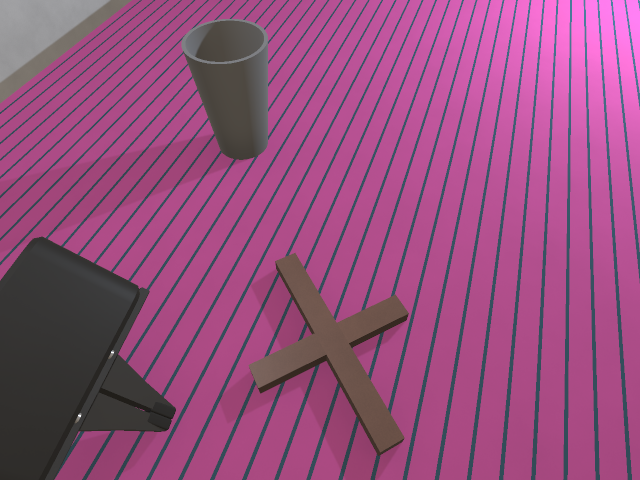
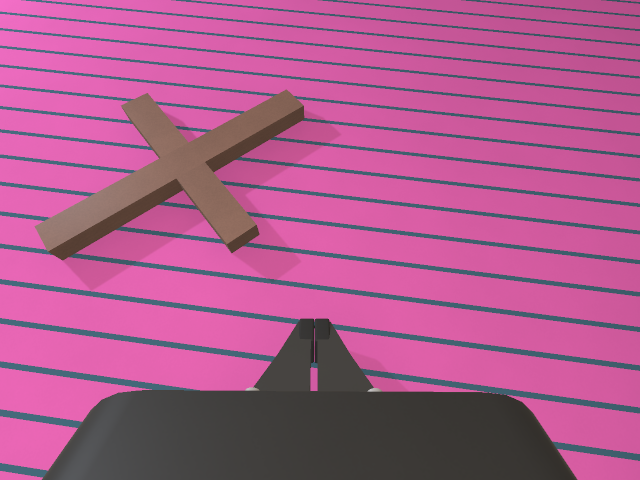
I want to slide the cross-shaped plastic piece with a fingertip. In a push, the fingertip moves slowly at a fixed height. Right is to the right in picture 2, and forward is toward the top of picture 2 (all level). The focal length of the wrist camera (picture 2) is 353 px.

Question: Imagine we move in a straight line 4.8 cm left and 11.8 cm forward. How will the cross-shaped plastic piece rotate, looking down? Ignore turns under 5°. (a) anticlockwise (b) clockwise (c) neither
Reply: a

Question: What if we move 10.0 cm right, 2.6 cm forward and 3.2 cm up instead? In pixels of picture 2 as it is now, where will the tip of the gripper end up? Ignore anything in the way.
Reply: (576, 244)
